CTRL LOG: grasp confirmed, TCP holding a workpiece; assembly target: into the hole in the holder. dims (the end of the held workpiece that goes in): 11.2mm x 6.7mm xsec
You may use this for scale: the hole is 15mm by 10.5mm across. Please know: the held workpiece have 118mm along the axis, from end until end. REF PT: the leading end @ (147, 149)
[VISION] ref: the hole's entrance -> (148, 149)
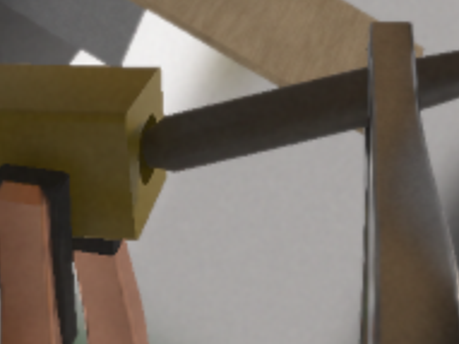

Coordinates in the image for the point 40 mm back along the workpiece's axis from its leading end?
(385, 91)
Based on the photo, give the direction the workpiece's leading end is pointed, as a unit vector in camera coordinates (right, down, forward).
[-0.97, 0.24, 0.00]
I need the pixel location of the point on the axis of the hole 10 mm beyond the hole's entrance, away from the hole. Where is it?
(206, 150)
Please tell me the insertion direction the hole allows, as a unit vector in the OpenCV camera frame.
[-1.00, -0.02, -0.01]
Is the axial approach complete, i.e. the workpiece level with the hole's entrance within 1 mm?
Yes
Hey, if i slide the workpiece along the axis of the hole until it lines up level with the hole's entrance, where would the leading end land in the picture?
(142, 148)
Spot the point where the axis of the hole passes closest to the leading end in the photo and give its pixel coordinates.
(153, 149)
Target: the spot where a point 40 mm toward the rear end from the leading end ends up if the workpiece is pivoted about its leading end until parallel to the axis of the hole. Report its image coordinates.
(392, 154)
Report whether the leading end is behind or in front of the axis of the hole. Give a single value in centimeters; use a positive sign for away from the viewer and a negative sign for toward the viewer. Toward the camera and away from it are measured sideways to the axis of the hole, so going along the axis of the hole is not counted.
-0.48
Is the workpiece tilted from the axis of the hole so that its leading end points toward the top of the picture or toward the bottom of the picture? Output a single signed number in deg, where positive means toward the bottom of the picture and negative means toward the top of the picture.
14
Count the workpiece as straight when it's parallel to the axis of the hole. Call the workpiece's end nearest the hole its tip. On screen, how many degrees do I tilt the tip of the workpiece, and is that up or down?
14°, up
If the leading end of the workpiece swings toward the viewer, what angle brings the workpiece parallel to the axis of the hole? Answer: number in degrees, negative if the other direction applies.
2
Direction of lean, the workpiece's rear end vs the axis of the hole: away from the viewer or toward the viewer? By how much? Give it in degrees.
Toward, 2°
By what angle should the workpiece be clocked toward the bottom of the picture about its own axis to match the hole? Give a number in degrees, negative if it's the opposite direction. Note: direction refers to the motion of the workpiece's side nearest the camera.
-17
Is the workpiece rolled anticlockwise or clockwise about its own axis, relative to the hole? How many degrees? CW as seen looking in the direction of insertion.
Anticlockwise, 17°
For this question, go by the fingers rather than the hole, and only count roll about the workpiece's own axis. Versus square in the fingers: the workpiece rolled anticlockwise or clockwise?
Clockwise
